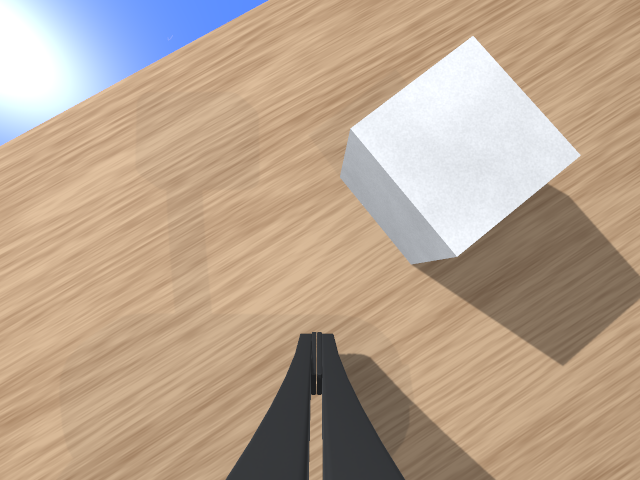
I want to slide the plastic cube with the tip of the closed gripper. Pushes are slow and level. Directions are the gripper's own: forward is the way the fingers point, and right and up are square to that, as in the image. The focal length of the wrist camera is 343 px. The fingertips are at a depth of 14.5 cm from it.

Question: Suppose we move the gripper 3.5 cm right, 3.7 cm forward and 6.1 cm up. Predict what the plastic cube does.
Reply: It slides, and turns clockwise by about 10° (seen from above).

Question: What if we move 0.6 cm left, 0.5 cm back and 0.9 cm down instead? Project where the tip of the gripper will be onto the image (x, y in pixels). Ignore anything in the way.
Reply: [302, 366]

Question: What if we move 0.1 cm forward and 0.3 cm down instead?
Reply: [316, 344]
